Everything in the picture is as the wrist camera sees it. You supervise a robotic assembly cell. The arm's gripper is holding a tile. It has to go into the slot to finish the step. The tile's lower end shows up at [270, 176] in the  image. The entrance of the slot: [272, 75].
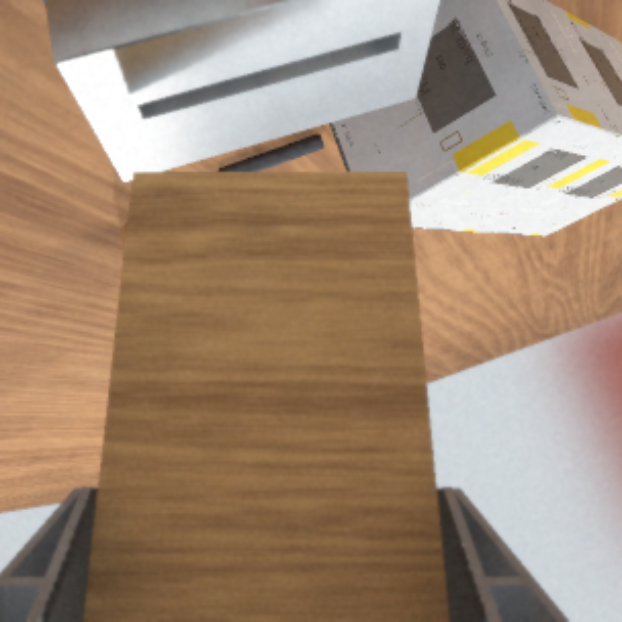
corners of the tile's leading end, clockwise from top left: [132, 171], [406, 171], [403, 181], [137, 181]
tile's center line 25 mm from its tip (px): [269, 306]
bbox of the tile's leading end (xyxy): [132, 171, 406, 181]
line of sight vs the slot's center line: 63 degrees
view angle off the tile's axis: 69 degrees
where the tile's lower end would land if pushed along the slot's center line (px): [246, 99]

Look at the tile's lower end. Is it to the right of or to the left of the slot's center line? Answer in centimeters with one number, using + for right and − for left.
-0.66

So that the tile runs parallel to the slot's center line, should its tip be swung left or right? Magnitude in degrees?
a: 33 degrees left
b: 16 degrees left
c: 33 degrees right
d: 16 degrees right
b

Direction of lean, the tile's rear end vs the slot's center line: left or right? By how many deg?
left, 16 degrees

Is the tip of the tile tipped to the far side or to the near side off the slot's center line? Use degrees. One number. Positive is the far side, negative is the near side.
+2

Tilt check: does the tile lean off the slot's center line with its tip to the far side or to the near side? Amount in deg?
far side, 2 degrees

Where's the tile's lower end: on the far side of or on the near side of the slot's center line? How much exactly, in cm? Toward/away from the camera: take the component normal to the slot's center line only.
far side, 0.69 cm

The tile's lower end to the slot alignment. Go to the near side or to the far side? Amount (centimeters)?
near side, 0.69 cm
